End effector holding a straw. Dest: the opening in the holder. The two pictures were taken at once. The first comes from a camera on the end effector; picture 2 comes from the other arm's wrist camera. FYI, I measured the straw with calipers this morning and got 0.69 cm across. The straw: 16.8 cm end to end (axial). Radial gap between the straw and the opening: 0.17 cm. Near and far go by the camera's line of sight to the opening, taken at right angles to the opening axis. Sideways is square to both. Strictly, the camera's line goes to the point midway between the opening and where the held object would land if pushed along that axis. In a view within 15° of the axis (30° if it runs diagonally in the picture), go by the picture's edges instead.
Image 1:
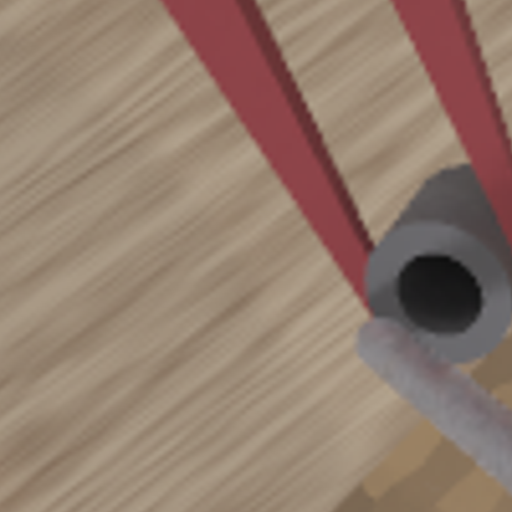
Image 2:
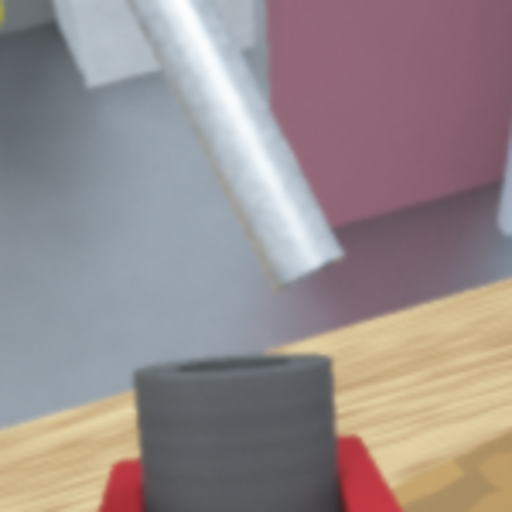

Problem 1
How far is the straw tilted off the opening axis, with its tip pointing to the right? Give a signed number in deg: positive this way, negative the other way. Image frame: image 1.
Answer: -19
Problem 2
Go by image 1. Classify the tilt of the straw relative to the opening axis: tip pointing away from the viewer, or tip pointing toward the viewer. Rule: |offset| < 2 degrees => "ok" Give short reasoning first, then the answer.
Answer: Tip at [384, 345]
30 mm back along its center line: [459, 407]
If it were straight, that would be at [338, 422]
The difference has a component of 65.8 px toward the viewer
At about 8.27 px/mm, that's 65.8 / 8.27 = 8.0 mm
Its rear end leans asin(8.0 / 30) = 15° that way, so its tip points away from the viewer
Answer: Away
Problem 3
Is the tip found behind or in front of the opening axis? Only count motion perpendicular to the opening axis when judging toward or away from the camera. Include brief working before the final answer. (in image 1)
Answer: Image 1: tip at [384, 345], opening at [440, 295]
Image 2: tip at [309, 274], opening at [232, 364]
Let g be the gap along the axis, d the offset away from image 1's camera, and s the offset to the right in image 1
s ≈ -2.5 mm
In image 1 it looks 9.1 mm out along the axis: 0.3 g + 0.95 d + 0.02 s = 9.1
In image 2 it looks 7.6 mm out along the axis: 0.99 g + 0.06 d + 0.09 s = 7.6
Solving: g = 7.5 mm, d = 7.3 mm
Answer: Behind
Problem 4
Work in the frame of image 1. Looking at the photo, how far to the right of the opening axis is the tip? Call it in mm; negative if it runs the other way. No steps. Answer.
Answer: -2.5
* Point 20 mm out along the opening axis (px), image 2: [215, 132]
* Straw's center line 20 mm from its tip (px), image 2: [206, 71]
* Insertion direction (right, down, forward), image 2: [0.07, 0.98, 0.21]
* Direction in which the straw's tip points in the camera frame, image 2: [0.46, 0.89, 0.06]
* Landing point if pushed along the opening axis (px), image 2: [314, 356]
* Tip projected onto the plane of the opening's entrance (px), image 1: [394, 329]
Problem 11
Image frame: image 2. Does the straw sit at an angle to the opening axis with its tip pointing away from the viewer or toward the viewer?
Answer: Toward
